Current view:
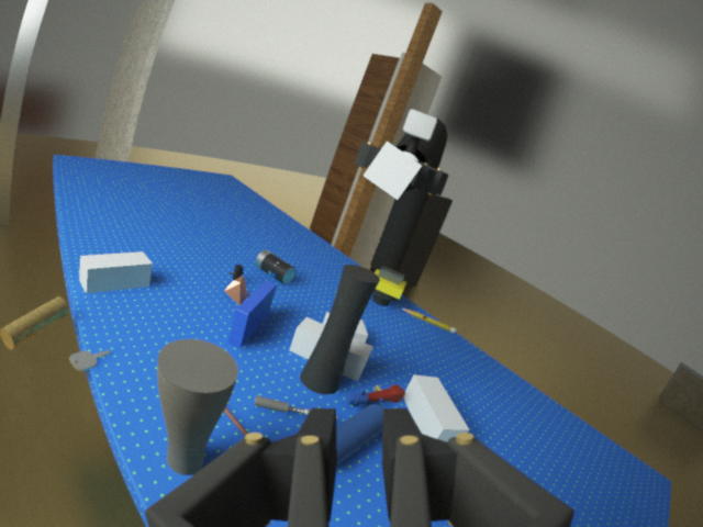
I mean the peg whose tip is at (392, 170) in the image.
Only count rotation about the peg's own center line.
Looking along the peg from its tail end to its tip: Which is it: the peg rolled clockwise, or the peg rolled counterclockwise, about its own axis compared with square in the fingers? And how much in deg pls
15° counterclockwise
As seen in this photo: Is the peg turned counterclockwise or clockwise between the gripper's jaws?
clockwise
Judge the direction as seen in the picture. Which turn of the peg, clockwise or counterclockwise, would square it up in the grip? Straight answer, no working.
counterclockwise
